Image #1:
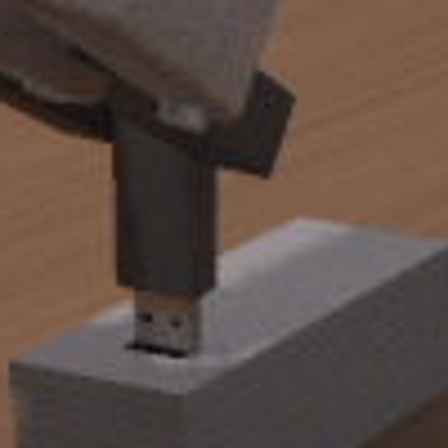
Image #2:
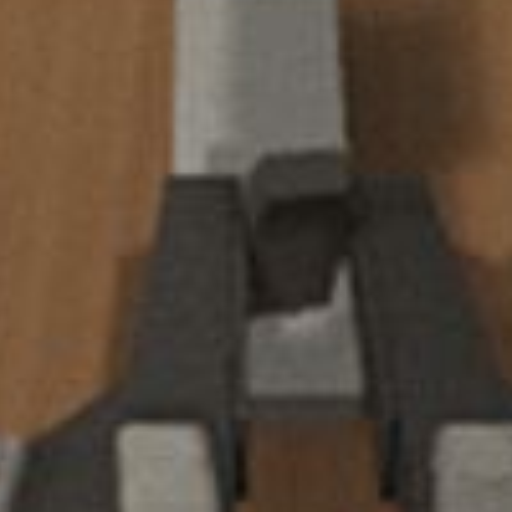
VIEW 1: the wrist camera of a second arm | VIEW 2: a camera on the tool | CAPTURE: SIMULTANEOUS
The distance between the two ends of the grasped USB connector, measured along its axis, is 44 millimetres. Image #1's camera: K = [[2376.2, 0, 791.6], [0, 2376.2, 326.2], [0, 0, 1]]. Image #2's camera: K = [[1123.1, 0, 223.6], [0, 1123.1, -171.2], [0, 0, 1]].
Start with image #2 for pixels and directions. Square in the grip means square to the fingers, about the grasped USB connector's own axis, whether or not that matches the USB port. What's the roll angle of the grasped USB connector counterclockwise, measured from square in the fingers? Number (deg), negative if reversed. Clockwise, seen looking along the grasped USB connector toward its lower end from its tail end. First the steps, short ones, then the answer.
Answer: Across its lower end, its midline runs from [251, 309] to [316, 302]
Square in the fingers, that would run from [251, 305] to [316, 305]
So it's rolled about 6° counterclockwise
Final answer: 6
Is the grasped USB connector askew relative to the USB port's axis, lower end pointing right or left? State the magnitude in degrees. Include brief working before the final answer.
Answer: Lower end at [284, 305]
30 mm back along its center line: [296, 222]
If it were straight, that would be at [281, 222]
The difference has a component of 15.1 px right
At about 9.58 px/mm, that's 15.1 / 9.58 = 1.6 mm
Its tail end leans asin(1.6 / 30) = 3° that way, so its lower end points left
Final answer: left, 3°
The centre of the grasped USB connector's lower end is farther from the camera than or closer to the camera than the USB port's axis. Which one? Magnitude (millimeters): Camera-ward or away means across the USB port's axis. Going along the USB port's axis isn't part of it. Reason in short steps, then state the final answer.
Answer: Image #2: lower end at [284, 305], USB port at [271, 306]
Image #1: lower end at [167, 343], USB port at [157, 349]
Let g be the gap along the axis, d the offset away from image #2's camera, and s the offset to the right in image #2
s ≈ 1.6 mm
In image #2 it looks 0.0 mm out along the axis: 0.27 g + 0.96 d - 0.02 s = 0.0
In image #1 it looks 0.6 mm out along the axis: 0.94 g + 0.29 d - 0.21 s = 0.6
Solving: g = 1.1 mm, d = -0.3 mm
Final answer: closer, 0.3 mm
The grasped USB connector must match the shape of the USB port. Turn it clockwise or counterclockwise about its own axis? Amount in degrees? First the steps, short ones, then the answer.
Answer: Across its lower end, its midline runs from [251, 309] to [316, 302]
Matched to the USB port, that would run from [251, 305] to [316, 305]
So it's rolled about 6° counterclockwise
Final answer: clockwise, 6°
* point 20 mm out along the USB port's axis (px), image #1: [147, 183]
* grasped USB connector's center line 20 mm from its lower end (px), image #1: [165, 177]
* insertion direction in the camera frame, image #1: [-0.03, 0.94, 0.35]
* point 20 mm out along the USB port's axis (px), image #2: [267, 254]
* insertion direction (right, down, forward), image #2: [0.05, 0.62, 0.78]
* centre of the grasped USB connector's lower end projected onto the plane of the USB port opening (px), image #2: [284, 308]
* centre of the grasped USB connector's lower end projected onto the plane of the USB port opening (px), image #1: [168, 352]
